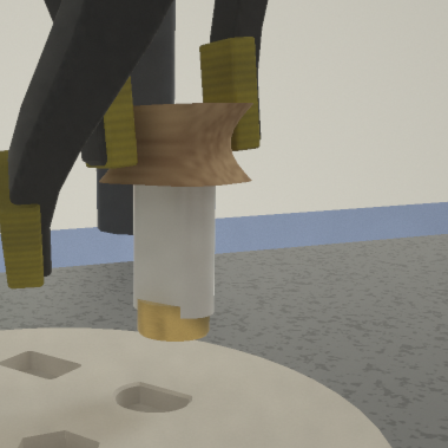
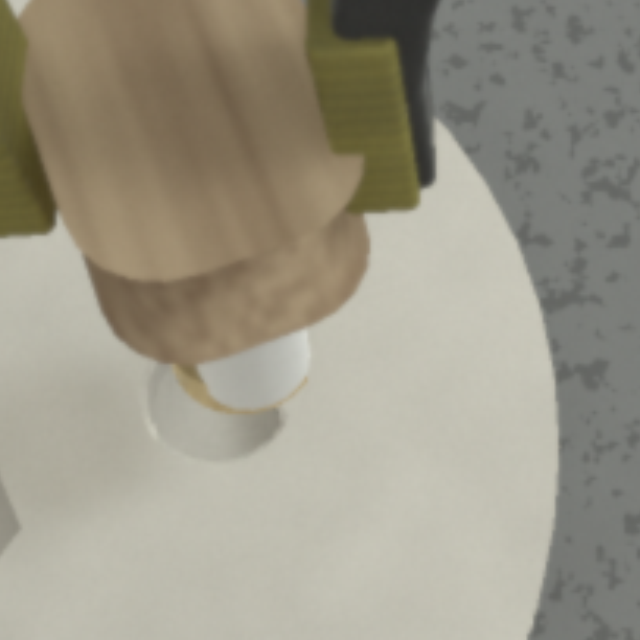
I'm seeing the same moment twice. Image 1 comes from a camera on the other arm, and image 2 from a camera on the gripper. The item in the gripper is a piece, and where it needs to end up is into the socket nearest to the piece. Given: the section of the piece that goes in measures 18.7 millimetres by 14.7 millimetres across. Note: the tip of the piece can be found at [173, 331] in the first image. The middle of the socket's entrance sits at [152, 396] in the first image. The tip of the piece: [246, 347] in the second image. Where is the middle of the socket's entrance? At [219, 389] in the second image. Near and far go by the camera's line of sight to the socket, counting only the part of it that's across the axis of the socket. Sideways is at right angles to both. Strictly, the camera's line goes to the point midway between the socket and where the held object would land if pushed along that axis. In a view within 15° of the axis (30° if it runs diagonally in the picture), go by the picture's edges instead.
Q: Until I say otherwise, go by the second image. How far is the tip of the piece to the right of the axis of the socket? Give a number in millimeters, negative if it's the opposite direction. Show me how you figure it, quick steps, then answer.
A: Tip at [246, 347], socket at [219, 389]
Gap along the axis ≈ 17.3 mm
Pushed straight in, it lands at [261, 395]
Its miss has a component of 38.0 px right
Scale that way ≈ 7.57 px/mm
Offset = 38.0 / 7.57 = 5.0 mm
=> +5.0
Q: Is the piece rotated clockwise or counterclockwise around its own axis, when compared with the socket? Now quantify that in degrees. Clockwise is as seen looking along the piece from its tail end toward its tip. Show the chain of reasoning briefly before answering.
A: Across its tip, its midline runs from [193, 367] to [299, 327]
Matched to the socket, that would run from [194, 371] to [297, 323]
So it's rolled about 5° clockwise
=> Clockwise, 5°
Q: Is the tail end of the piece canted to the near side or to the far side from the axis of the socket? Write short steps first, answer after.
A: If it were straight, the piece would be seen about 23° from end-on
It's seen about 25° from end-on
Its tail end leans 25 - 23 = 2° to the far side, so its tip points to the near side
=> Far side
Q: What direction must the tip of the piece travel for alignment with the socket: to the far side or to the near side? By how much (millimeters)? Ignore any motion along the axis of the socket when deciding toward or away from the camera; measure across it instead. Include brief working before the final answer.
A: The second image: tip at [246, 347], socket at [219, 389]
The first image: tip at [173, 331], socket at [152, 396]
Let g be the gap along the axis, d the offset away from the second image's camera, and s the offset to the right in the second image
s ≈ 5.0 mm
In the second image it looks 3.7 mm out along the axis: 0.37 g + 0.93 d - 0.03 s = 3.7
In the first image it looks 16.7 mm out along the axis: 0.92 g + 0.25 d + 0.29 s = 16.7
Solving: g = 17.3 mm, d = -2.8 mm
=> Far side, 2.8 mm
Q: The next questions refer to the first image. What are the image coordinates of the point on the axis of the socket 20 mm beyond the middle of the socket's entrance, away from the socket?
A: [152, 323]
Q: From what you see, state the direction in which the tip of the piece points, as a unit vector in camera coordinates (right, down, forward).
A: [0.02, 0.98, 0.19]
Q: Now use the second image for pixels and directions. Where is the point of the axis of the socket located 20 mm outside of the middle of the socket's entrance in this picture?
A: [198, 333]
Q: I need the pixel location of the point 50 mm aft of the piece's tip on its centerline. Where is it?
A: [195, 140]
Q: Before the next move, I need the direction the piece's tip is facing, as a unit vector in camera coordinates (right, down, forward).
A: [-0.08, 0.51, 0.86]
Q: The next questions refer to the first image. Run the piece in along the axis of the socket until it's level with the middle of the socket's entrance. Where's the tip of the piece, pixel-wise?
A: [172, 393]
